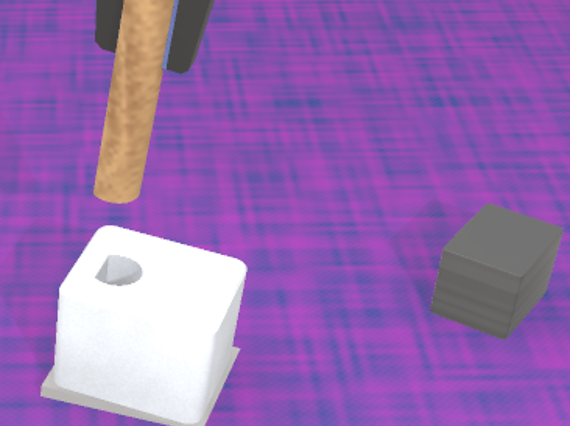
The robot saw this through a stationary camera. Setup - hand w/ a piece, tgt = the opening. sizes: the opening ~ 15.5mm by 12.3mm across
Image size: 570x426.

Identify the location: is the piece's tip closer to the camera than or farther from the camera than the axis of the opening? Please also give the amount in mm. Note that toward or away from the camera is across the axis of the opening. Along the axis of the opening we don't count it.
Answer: 12.4 mm farther

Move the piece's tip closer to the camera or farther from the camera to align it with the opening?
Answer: closer

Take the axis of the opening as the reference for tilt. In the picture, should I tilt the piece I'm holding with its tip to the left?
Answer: No

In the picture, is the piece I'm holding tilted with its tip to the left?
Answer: Yes

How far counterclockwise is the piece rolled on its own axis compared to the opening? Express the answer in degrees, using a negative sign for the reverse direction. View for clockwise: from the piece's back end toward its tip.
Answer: 0
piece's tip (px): x=114, y=187
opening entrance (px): x=116, y=269
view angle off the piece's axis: 56°
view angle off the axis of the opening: 55°

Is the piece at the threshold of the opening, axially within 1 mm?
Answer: no
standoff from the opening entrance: 19.6 mm
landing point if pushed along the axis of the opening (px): x=108, y=244
